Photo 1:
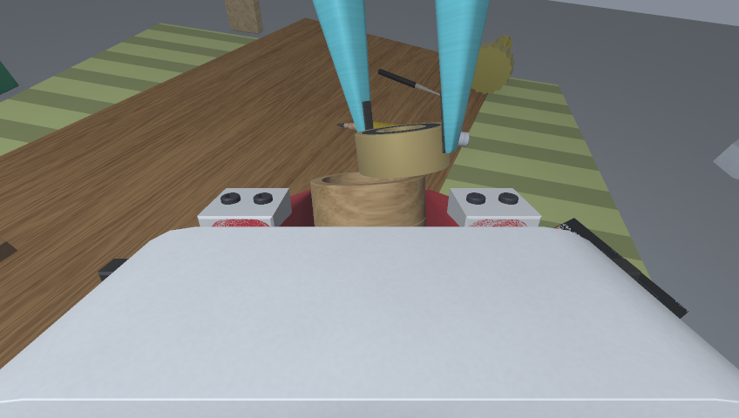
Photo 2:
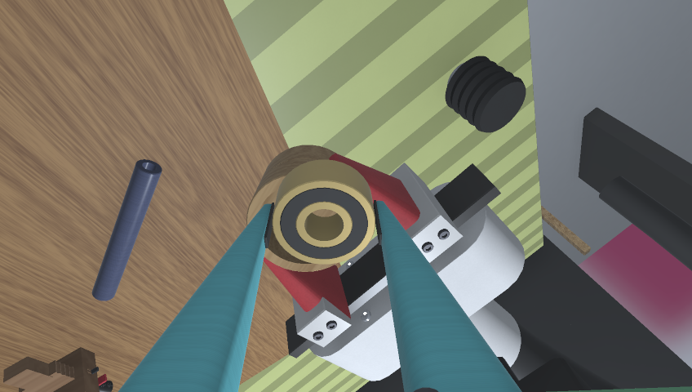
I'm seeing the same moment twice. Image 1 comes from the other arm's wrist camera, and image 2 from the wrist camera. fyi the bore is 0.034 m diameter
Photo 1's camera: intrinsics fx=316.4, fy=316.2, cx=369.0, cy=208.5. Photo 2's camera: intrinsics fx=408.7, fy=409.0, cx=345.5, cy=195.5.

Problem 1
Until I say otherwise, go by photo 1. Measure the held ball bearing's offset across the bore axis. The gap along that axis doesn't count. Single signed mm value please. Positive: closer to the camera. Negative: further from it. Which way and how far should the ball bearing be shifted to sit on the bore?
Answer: 2.8
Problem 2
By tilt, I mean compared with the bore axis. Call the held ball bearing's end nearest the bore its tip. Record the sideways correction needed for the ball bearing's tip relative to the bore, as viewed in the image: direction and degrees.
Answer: Left, 3°
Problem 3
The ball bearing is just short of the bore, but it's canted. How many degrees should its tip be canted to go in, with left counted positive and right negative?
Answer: +3°
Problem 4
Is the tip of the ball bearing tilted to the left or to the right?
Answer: The tip is tilted to the right.
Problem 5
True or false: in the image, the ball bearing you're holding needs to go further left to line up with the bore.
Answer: True
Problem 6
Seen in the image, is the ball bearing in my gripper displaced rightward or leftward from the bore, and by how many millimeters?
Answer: Rightward, 13.7 mm
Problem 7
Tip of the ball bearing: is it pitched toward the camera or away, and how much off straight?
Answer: Away, 6°
